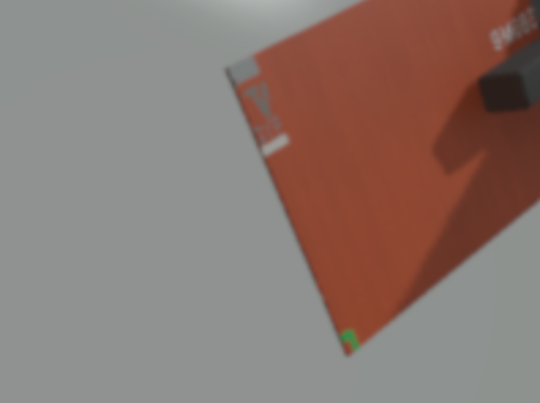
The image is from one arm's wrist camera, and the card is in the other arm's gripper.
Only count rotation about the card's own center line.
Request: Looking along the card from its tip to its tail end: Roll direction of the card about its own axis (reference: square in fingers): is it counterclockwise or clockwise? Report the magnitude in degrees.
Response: Counterclockwise, 7°

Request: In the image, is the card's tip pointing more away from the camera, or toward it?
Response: Toward
